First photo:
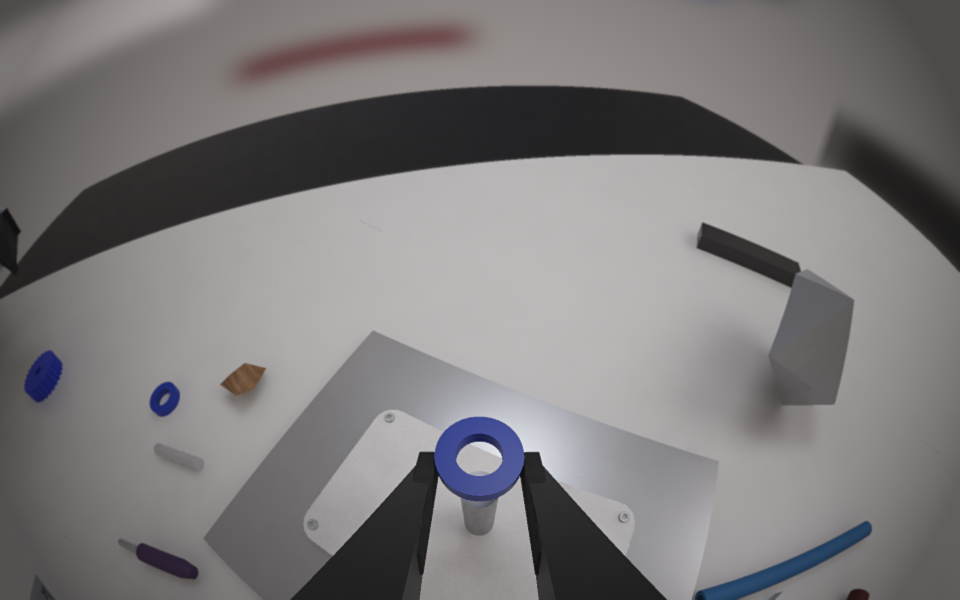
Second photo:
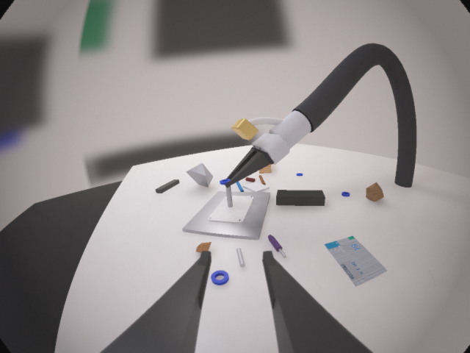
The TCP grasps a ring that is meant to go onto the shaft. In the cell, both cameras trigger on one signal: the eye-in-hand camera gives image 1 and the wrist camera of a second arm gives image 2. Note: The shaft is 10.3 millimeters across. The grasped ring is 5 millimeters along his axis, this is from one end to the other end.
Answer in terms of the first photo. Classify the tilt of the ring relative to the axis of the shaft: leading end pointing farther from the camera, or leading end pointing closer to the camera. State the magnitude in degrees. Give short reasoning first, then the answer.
Leading end at (479, 461)
10 mm back along its center line: (479, 444)
If it were straight, that would be at (479, 445)
The difference has a component of 1.6 px farther from the camera
At about 4.05 px/mm, that's 1.6 / 4.05 = 0.4 mm
Its upper end leans asin(0.4 / 10) = 2° that way, so its leading end points closer to the camera
Answer: closer, 2 degrees
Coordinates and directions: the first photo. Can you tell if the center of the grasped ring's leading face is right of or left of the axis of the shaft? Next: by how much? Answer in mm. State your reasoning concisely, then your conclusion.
Leading end at (479, 461), shaft at (479, 489)
Gap along the axis ≈ 7.9 mm
Pushed straight on, it lands at (479, 472)
Its miss has a component of 0.2 px left
Scale that way ≈ 3.88 px/mm
Offset = 0.2 / 3.88 = 0.1 mm
Answer: left, 0.1 mm
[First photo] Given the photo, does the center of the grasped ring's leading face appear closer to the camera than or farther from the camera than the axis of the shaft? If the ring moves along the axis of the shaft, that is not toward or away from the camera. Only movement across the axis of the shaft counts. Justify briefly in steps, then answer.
The first photo: leading end at (479, 461), shaft at (479, 489)
The second photo: leading end at (225, 182), shaft at (228, 186)
Let g be the gap along the axis, d the offset away from the first photo's camera, and s the offset to the right in the first photo
s ≈ 0.0 mm
In the first photo it looks 6.9 mm out along the axis: 0.29 g + 0.96 d = 6.9
In the second photo it looks 7.3 mm out along the axis: 0.94 g - 0.03 d + 0.33 s = 7.3
Solving: g = 7.9 mm, d = 4.8 mm
Answer: farther
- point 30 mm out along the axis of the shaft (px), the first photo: (479, 443)
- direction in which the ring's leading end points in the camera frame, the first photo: [0.00, 0.75, 0.67]
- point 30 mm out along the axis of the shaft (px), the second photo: (226, 171)
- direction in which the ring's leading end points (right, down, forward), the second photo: [0.12, 0.95, 0.30]
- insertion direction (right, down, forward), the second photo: [0.09, 0.95, 0.29]
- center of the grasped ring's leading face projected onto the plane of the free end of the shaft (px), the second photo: (225, 186)
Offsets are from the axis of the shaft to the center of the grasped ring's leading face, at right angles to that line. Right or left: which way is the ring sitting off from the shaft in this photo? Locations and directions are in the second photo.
left
